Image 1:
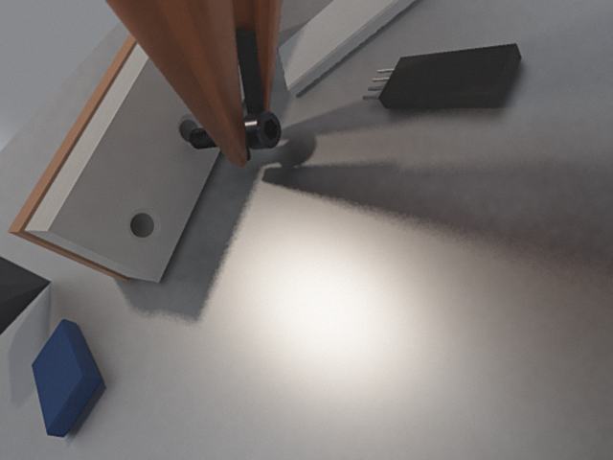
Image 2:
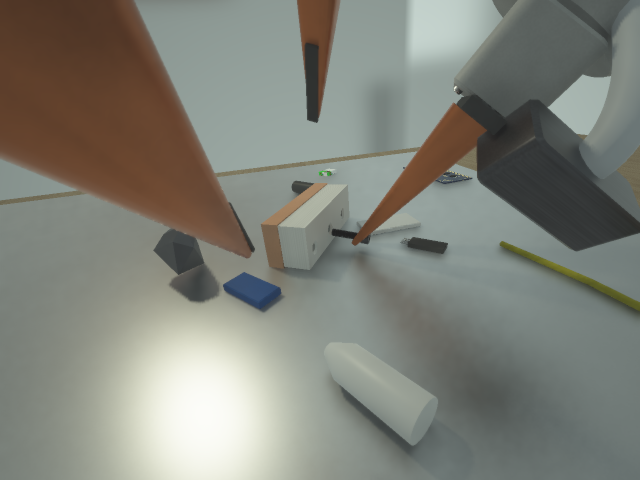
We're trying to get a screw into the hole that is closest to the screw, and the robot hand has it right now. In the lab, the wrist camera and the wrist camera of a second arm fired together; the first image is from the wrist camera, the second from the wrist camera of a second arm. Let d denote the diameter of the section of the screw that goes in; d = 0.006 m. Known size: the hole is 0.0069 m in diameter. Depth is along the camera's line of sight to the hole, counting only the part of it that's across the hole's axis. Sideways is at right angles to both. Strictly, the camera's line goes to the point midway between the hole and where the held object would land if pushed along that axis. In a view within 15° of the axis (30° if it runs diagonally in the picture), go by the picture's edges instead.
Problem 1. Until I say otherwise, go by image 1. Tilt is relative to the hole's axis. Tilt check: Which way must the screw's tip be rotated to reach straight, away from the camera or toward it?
The tip must be rotated 4° away from the camera.

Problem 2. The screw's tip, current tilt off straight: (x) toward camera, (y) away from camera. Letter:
x

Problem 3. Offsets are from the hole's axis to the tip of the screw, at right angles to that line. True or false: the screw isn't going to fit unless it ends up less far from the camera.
False

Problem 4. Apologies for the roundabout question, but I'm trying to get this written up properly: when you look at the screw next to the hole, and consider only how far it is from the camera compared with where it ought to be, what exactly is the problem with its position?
It's too close to the camera

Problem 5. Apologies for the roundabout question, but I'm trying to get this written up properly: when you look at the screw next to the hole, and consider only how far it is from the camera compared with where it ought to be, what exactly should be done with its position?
Move it farther from the camera

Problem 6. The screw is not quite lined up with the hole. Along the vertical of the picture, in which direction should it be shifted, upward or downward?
Upward

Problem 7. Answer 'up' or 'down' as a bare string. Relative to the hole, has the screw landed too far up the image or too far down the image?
down

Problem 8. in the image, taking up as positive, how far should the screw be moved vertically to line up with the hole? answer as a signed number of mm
+2.7 mm

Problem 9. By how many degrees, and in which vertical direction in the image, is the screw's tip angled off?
5° up

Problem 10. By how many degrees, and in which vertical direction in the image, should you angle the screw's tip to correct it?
5° down
